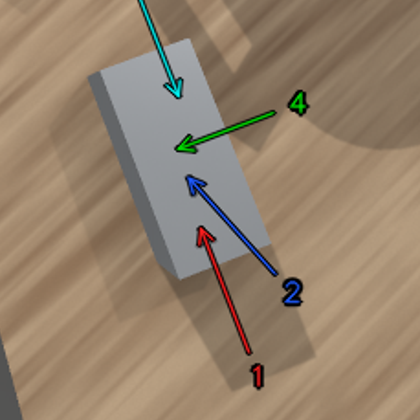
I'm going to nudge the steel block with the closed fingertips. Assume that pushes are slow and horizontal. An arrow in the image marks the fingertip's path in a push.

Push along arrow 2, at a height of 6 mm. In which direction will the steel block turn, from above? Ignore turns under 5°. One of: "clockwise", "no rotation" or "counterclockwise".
no rotation
